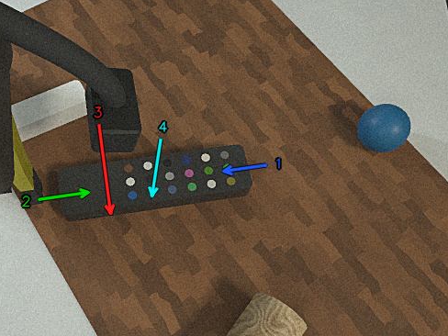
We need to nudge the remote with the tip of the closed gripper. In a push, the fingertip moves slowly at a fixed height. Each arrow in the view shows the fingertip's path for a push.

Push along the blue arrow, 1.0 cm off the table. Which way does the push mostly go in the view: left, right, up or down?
left

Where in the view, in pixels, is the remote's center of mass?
[154, 182]

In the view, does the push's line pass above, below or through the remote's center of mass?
Through it

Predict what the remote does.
It slides along with almost no turn.
